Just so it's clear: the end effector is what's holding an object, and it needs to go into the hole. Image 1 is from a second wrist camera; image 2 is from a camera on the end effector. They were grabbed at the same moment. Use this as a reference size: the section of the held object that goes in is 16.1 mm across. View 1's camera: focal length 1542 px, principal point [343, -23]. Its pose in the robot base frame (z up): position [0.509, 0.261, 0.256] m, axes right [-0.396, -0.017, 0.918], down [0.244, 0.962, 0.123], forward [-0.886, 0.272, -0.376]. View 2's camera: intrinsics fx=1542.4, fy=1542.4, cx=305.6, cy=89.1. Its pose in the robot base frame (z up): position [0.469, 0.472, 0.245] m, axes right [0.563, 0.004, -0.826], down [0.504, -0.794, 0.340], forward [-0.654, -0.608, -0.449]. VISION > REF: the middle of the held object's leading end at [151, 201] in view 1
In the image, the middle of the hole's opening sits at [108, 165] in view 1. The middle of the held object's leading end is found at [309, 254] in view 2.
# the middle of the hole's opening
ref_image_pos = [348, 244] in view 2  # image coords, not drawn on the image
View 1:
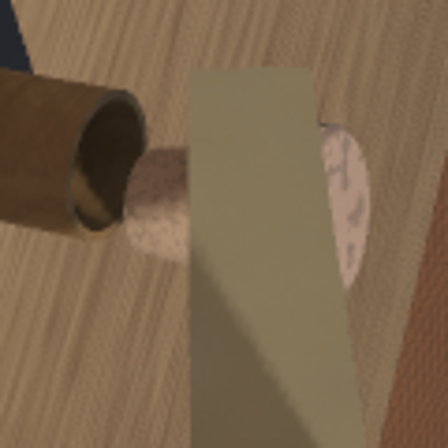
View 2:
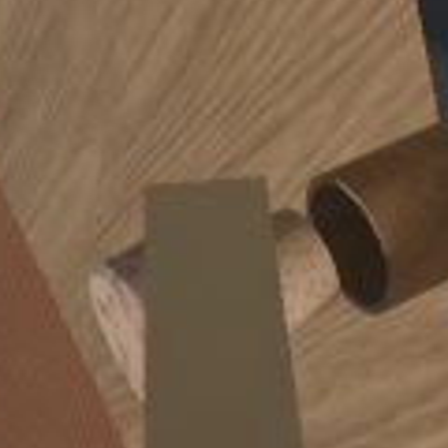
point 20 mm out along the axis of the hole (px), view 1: [250, 193]
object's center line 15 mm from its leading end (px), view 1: [259, 211]
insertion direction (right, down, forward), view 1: [-0.92, -0.12, 0.38]
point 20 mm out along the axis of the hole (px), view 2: [214, 308]
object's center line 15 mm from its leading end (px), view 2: [206, 312]
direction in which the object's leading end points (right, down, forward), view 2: [0.82, -0.42, 0.39]
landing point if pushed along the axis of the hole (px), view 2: [354, 233]
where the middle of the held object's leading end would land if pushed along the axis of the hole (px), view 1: [103, 191]
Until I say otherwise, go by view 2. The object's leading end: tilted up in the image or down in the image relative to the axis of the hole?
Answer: up
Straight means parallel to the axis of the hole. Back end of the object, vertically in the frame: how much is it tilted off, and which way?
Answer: 3.7°, down
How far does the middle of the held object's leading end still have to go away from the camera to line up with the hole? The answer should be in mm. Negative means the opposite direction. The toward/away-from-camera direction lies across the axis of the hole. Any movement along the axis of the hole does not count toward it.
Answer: +3
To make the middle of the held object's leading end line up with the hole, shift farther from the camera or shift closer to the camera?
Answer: farther
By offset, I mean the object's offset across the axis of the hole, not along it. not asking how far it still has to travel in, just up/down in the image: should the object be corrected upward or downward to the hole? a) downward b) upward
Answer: a
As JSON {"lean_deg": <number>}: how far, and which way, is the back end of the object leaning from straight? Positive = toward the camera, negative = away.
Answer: {"lean_deg": -4.3}
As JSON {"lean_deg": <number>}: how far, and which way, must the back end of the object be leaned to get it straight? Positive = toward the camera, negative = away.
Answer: {"lean_deg": 4.3}
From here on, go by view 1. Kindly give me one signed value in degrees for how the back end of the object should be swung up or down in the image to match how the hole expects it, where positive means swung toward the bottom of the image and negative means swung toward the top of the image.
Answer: +5.1°
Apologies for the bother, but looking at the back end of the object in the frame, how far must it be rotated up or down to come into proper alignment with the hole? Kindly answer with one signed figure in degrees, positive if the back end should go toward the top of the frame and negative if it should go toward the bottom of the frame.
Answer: -5.1°
